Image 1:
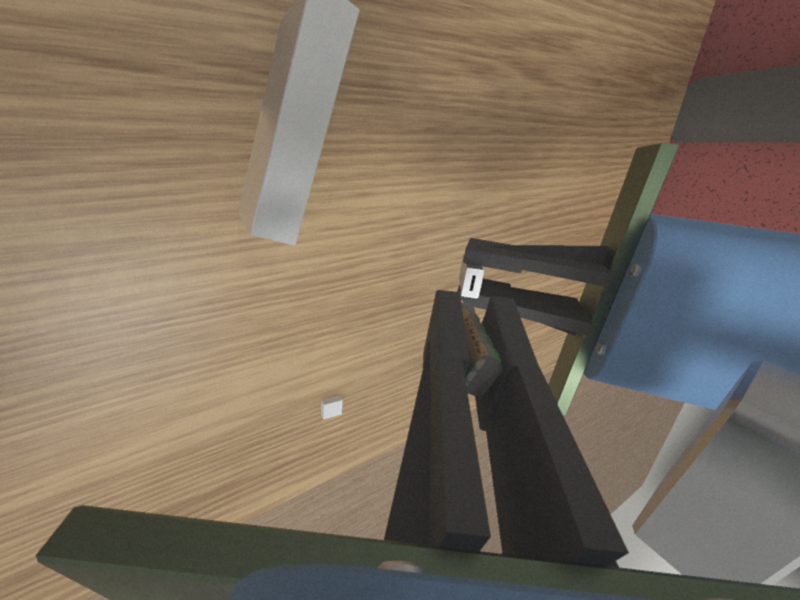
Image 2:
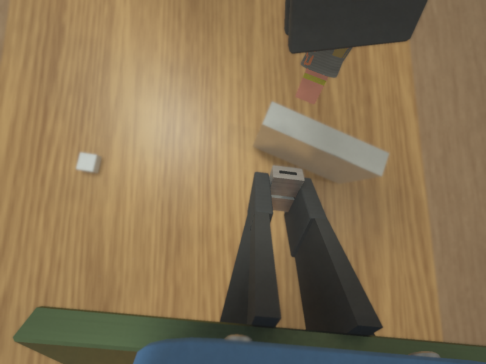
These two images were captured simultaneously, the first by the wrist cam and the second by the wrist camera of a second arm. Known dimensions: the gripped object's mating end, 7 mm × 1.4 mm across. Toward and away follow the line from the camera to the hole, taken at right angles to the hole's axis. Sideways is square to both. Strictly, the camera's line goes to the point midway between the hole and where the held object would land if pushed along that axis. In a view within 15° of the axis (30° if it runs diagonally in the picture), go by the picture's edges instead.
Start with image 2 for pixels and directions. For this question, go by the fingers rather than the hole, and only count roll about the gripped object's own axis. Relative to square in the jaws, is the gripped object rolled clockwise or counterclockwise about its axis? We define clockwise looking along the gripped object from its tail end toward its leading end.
Clockwise

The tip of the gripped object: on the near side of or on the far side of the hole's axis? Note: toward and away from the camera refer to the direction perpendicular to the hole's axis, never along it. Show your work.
Image 2: leading end at [304, 100], hole at [288, 172]
Image 1: leading end at [456, 308], hole at [472, 283]
Let g be the gap along the axis, d the offset away from image 2's camera, and s the offset to the right in image 2
s ≈ -3.4 mm
In image 2 it looks 24.8 mm out along the axis: 0.75 g + 0.66 d + 0.02 s = 24.8
In image 1 it looks 6.8 mm out along the axis: 0.36 g - 0.65 d - 0.67 s = 6.8
Solving: g = 26.4 mm, d = 7.7 mm
So: Far side

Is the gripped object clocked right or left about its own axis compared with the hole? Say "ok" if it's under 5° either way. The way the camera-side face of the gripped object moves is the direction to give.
Left

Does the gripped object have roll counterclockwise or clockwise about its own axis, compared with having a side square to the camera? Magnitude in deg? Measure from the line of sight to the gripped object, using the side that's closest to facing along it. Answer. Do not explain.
Clockwise, 3°
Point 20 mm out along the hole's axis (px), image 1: [478, 302]
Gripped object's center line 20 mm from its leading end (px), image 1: [465, 332]
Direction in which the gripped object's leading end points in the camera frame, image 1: [0.03, -0.33, 0.94]
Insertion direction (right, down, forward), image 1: [0.11, -0.39, 0.91]
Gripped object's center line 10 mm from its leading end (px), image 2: [319, 68]
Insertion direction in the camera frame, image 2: [-0.11, 0.67, 0.73]
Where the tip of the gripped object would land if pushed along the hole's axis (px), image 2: [284, 159]
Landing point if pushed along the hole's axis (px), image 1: [452, 282]

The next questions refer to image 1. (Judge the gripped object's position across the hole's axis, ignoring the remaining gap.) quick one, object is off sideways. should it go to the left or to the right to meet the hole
to the right

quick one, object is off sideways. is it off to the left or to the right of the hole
to the left
